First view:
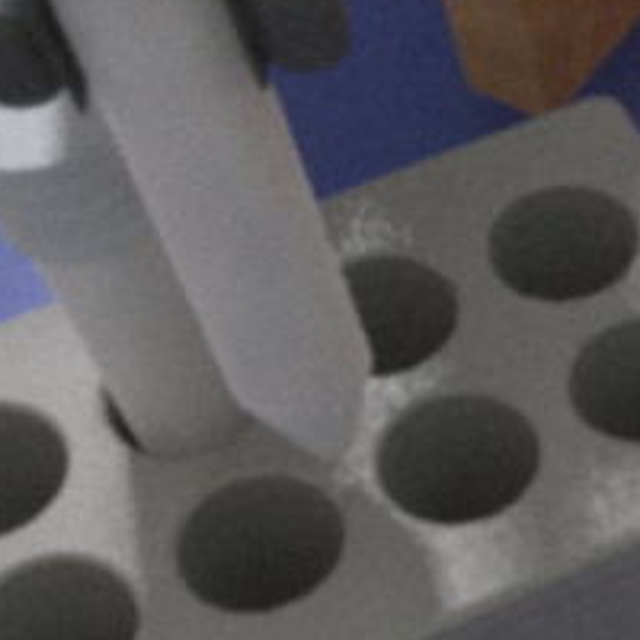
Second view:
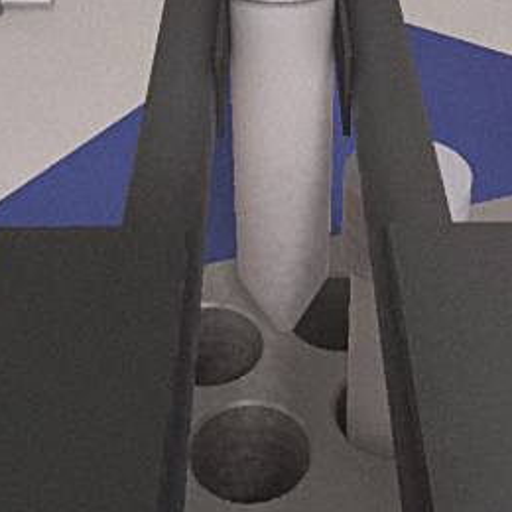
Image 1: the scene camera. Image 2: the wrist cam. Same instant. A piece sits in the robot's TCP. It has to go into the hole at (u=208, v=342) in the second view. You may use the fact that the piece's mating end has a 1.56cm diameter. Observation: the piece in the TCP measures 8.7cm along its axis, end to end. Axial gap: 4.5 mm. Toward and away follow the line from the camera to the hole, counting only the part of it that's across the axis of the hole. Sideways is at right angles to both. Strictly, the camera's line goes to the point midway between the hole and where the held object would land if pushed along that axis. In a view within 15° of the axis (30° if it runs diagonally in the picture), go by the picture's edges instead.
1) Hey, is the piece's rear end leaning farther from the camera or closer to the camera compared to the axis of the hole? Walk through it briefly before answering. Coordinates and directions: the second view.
Tip at [284, 323]
50 mm back along its center line: [282, 94]
If it were straight, that would be at [282, 82]
The difference has a component of 11.5 px closer to the camera
At about 3.43 px/mm, that's 11.5 / 3.43 = 3.4 mm
Its rear end leans asin(3.4 / 50) = 4° that way, so its tip points farther from the camera
=> closer

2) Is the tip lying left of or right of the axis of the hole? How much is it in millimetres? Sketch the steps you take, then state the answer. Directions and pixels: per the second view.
Tip at [284, 323], hole at [208, 342]
Gap along the axis ≈ 4.5 mm
Pushed straight in, it lands at [284, 342]
Its miss has a component of 75.8 px right
Scale that way ≈ 5.6 px/mm
Offset = 75.8 / 5.6 = 13.5 mm
=> 13.5 mm right

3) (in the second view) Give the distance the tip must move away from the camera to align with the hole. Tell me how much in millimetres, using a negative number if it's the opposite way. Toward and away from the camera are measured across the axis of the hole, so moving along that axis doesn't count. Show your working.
The second view: tip at [284, 323], hole at [208, 342]
The first view: tip at [333, 448], hole at [457, 455]
Let g be the gap along the axis, d the offset away from the second view's camera, and s the offset to the right in the second view
s ≈ 13.5 mm
In the second view it looks 2.3 mm out along the axis: 0.72 g + 0.69 d - 0.03 s = 2.3
In the first view it looks 5.0 mm out along the axis: 0.61 g - 0.78 d + 0.12 s = 5.0
Solving: g = 4.5 mm, d = -0.8 mm
=> 0.8

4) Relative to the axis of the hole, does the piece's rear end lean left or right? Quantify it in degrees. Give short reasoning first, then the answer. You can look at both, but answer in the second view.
Tip at [284, 323]
50 mm back along its center line: [282, 94]
If it were straight, that would be at [282, 82]
The difference has a component of 1.2 px left
At about 6.46 px/mm, that's 1.2 / 6.46 = 0.2 mm
Its rear end leans asin(0.2 / 50) = 0° that way
=> 0°
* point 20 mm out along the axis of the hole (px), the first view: [420, 351]
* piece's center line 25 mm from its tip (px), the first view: [272, 300]
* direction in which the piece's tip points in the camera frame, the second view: [0.00, 0.85, 0.53]
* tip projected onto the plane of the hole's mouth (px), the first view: [343, 470]

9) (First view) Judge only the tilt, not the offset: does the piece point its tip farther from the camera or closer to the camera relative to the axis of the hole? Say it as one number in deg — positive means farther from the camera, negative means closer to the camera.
-4
